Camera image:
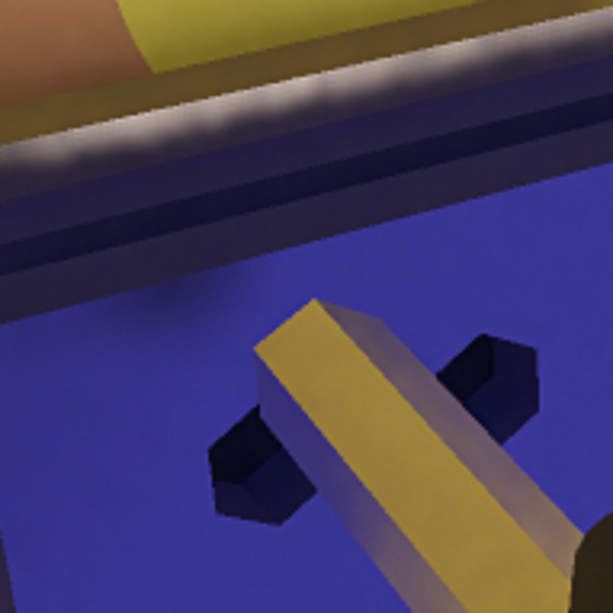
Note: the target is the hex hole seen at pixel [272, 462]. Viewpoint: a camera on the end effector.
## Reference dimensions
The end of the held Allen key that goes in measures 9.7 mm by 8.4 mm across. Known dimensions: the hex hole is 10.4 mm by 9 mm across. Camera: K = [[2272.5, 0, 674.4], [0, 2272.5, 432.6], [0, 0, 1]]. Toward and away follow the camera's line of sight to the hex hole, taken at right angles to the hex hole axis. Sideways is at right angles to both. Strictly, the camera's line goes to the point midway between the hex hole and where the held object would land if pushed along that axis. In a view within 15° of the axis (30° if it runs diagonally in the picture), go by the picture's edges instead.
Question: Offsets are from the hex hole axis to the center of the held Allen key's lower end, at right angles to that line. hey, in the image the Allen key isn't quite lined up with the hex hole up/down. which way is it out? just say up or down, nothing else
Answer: up

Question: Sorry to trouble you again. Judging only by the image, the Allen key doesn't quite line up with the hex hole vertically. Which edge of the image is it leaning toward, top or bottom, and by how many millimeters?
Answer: Top, 6.8 mm

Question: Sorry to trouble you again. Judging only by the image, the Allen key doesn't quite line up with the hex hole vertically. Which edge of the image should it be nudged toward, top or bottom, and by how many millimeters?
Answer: Bottom, 6.8 mm

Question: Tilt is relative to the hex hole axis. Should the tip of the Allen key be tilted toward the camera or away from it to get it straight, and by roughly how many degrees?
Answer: Toward the camera, 3°

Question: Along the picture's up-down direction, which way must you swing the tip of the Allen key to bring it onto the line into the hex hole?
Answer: Downward

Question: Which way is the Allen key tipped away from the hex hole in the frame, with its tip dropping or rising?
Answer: rising

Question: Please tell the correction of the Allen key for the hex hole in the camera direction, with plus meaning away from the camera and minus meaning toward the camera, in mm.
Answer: +10.4 mm

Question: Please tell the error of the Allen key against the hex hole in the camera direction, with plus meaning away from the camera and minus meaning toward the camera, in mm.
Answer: -10.4 mm

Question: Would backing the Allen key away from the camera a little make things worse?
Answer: No
